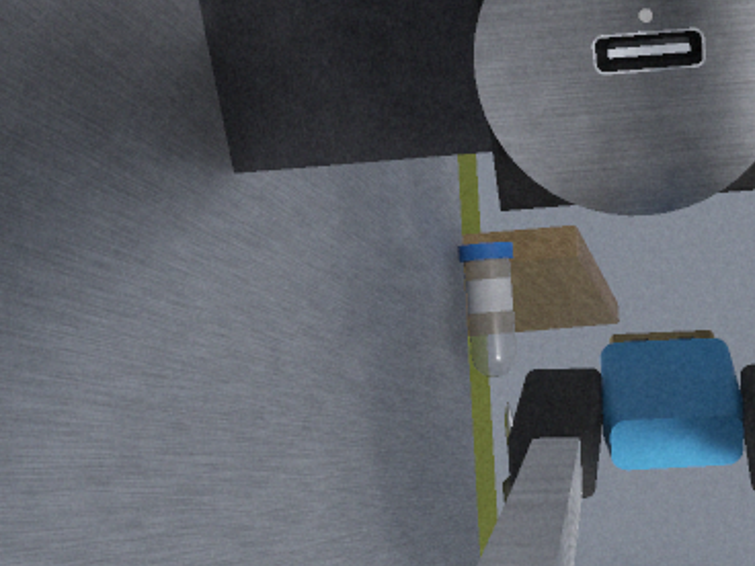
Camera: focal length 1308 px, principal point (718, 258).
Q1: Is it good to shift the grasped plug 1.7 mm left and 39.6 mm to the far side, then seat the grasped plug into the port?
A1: Not yet. That move goes the wrong way. Swing the grasped plug's rear end 3° left, pivoting on its tip. Twist it 4° counterclockwise, as seen from its rear end. Move the grasped plug 1.7 mm left and 39.6 mm to the near side. Then slide it straight in.

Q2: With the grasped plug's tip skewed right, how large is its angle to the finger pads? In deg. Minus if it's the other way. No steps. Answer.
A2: -3

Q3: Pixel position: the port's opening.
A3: (649, 51)

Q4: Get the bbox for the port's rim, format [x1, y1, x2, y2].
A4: [593, 29, 703, 72]

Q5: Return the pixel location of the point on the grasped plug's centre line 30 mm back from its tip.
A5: (677, 440)

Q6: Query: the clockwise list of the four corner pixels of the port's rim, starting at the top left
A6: (593, 38), (701, 29), (703, 64), (597, 72)

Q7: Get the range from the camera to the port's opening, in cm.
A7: 19.6 cm

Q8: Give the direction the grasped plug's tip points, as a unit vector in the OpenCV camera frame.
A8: [-0.10, -0.33, 0.94]

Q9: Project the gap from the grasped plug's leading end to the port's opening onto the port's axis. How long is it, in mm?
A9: Unclear when looking along the axis: probably 14 to 35 mm. A look from the side would help.

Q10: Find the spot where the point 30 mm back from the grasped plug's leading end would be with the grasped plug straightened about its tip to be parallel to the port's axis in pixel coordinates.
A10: (663, 440)

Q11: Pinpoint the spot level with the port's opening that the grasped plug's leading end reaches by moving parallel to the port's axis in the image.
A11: (661, 301)
